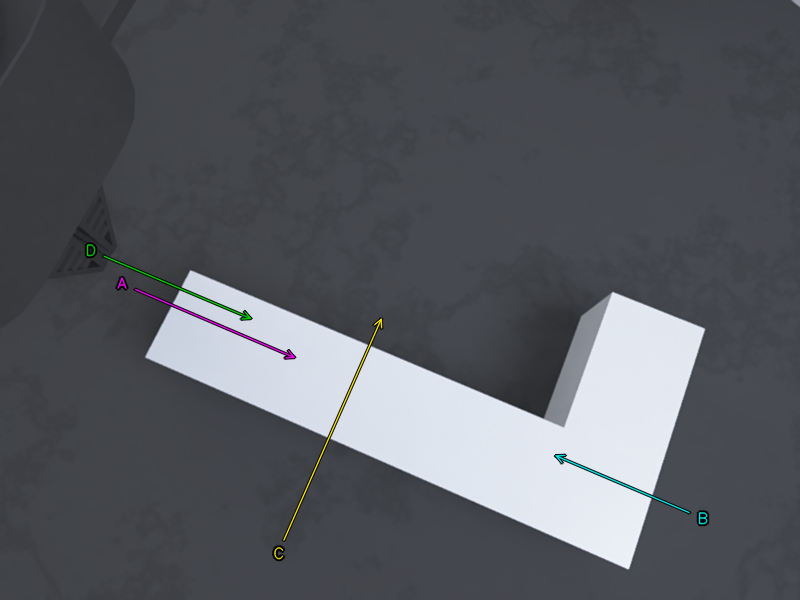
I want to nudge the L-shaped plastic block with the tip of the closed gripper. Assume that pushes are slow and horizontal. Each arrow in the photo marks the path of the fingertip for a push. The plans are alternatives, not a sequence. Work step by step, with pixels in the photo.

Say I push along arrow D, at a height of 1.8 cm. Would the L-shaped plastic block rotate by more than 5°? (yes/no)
Center of mass: [447, 408]
Path: [103, 256] to [250, 318]
Looking along the push, its line passes 0.2 cm left of the center of mass.
That leaves almost no lever to turn it.
Answer: no

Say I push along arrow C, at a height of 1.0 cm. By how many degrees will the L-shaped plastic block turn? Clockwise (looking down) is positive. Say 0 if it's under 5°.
Center of mass: [447, 408]
Path: [283, 540] to [381, 319]
Looking along the push, its line passes 3.0 cm left of the center of mass.
Pushing on the left turns it clockwise.
Answer: 35
